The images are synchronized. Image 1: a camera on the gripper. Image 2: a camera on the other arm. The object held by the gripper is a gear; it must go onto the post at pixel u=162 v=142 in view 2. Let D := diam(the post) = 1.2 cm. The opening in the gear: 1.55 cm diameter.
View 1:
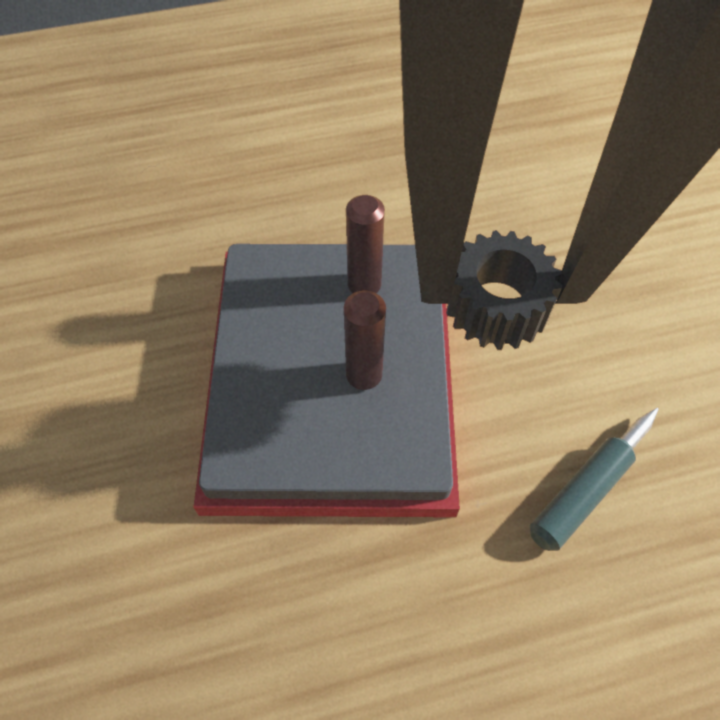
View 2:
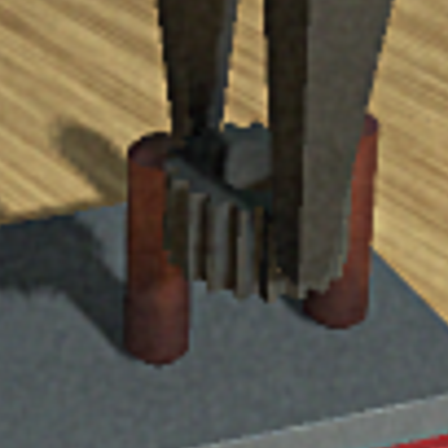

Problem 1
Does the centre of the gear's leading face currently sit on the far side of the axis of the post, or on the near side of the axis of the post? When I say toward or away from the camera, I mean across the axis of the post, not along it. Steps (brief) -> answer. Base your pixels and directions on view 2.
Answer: View 2: lower end at [254, 250], post at [162, 142]
View 1: lower end at [496, 305], post at [364, 304]
Let g be the gap along the axis, d the offset away from view 2's camera, and s the offset to the right in view 2
s ≈ 15.8 mm
In view 2 it looks -15.7 mm out along the axis: 0.88 g + 0.48 d - 0.01 s = -15.7
In view 1 it looks 36.4 mm across the axis (right is positive): -0.9 d + 0.44 s = 36.4
Solving: g = 0.2 mm, d = -32.7 mm
=> Near side

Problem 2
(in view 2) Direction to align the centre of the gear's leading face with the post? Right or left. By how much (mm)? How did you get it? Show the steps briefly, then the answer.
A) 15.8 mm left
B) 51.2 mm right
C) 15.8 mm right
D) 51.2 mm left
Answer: Lower end at [254, 250], post at [162, 142]
Gap along the axis ≈ 0.2 mm
Pushed straight on, it lands at [254, 251]
Its miss has a component of 96.0 px right
Scale that way ≈ 6.09 px/mm
Offset = 96.0 / 6.09 = 15.8 mm
=> A
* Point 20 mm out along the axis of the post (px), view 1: [365, 259]
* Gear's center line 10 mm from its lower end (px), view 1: [503, 284]
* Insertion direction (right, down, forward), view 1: [0.00, 0.50, 0.87]
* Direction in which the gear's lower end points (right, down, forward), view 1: [0.00, 0.50, 0.87]
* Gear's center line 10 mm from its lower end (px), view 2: [256, 194]
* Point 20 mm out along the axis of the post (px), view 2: [165, 38]
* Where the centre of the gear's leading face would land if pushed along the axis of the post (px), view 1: [496, 306]
